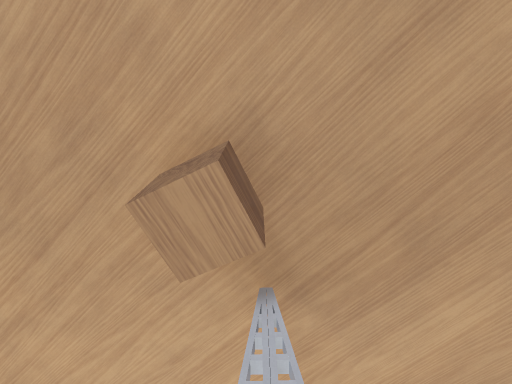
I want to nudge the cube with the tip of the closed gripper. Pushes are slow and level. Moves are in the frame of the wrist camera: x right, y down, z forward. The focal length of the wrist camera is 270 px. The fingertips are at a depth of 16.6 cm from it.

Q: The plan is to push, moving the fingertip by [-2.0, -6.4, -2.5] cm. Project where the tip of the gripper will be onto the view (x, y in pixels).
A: [230, 185]

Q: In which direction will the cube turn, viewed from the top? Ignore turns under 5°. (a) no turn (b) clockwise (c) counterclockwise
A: c
